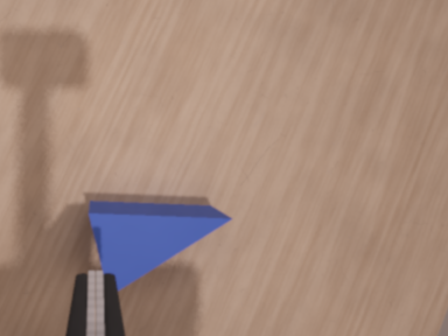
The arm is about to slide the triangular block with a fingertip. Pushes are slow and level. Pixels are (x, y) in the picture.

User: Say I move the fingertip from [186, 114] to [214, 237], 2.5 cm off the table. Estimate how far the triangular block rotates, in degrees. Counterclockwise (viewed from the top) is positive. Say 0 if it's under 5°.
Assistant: -32
